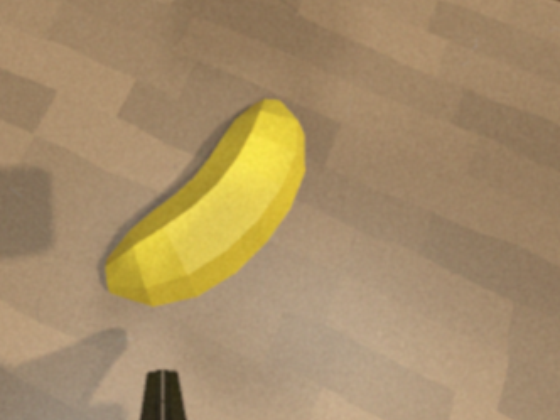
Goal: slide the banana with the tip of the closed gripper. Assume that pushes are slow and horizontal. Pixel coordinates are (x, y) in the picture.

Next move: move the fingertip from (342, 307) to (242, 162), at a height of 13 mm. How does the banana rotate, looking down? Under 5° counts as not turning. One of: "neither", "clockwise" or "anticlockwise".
anticlockwise
